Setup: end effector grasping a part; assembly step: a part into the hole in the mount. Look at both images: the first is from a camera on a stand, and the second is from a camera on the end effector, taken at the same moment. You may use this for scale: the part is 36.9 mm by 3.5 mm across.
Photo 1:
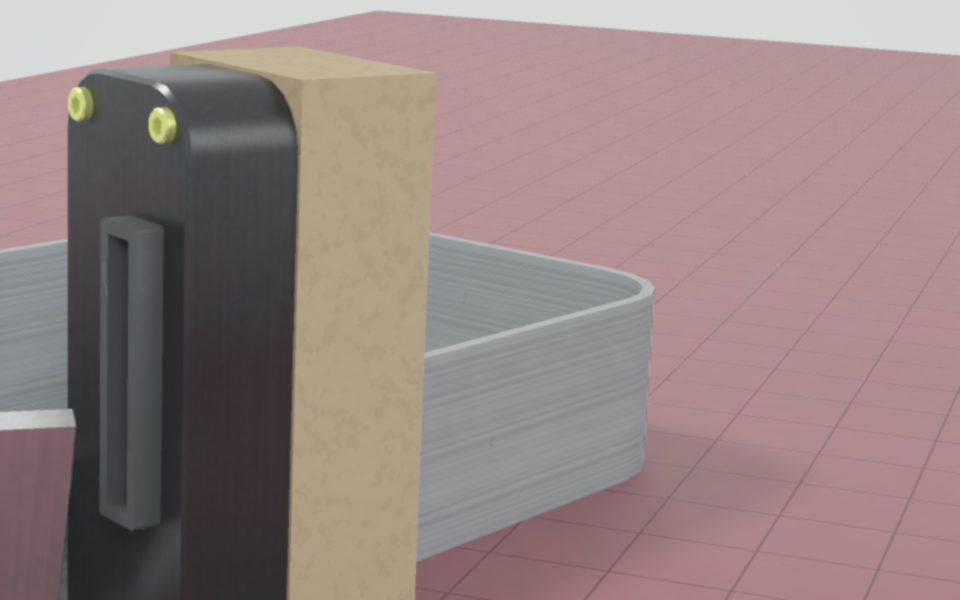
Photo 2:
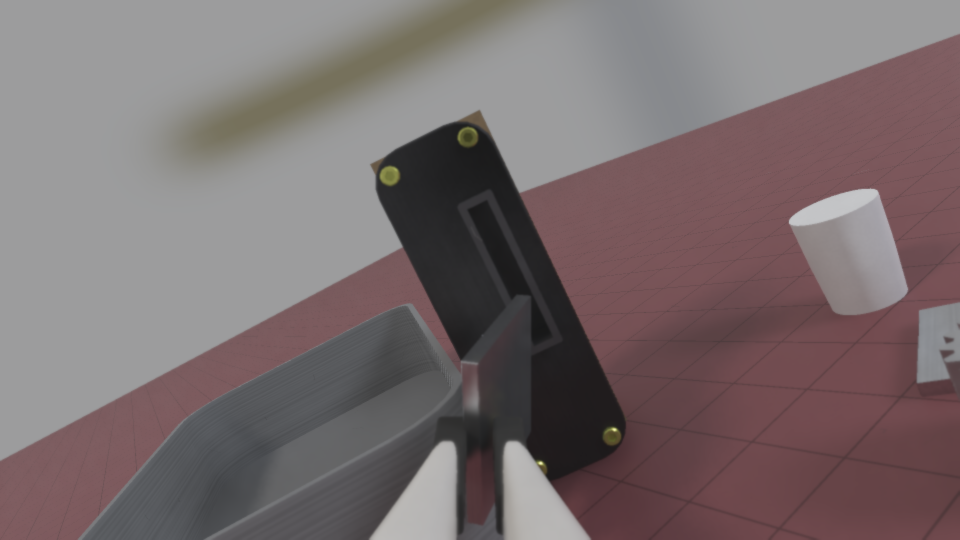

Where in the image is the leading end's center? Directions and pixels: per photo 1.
(65, 514)
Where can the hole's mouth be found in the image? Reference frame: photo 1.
(117, 375)
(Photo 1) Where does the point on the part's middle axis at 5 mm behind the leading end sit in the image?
(29, 516)
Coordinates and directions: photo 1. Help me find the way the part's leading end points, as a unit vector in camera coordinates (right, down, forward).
[0.94, -0.03, 0.33]
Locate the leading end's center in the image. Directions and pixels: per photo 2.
(524, 364)
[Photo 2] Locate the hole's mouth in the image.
(510, 274)
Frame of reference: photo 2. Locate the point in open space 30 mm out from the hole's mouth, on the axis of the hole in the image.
(516, 298)
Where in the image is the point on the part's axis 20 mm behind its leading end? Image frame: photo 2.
(500, 402)
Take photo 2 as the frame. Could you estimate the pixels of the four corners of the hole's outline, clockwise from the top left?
(467, 209), (487, 199), (553, 337), (533, 346)
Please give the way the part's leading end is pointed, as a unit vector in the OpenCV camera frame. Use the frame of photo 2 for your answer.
[0.33, -0.30, 0.90]
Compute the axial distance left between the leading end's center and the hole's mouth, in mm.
4.3
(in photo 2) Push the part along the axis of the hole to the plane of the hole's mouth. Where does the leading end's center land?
(523, 359)
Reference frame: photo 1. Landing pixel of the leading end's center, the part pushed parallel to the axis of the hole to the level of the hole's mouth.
(92, 509)
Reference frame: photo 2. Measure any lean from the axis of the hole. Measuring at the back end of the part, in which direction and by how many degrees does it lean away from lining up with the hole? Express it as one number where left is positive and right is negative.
+18.7°
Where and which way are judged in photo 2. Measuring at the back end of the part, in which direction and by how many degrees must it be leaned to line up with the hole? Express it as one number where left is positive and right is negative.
-18.7°
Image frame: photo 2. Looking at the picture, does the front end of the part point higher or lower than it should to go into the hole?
higher
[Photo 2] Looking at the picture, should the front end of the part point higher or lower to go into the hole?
lower
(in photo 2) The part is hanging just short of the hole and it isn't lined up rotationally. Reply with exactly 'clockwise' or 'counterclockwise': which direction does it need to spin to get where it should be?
counterclockwise
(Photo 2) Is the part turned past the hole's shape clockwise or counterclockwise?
clockwise
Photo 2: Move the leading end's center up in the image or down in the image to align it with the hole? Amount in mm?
22.1 mm up
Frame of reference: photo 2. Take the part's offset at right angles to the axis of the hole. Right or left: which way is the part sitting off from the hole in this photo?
right
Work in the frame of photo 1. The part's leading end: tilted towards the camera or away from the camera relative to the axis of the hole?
Towards
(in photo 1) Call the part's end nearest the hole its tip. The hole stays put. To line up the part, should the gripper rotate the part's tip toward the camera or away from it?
Rotate the tip 19.4° away from the camera.
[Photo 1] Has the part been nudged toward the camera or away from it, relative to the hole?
Away from it
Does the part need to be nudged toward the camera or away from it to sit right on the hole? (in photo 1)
Toward it
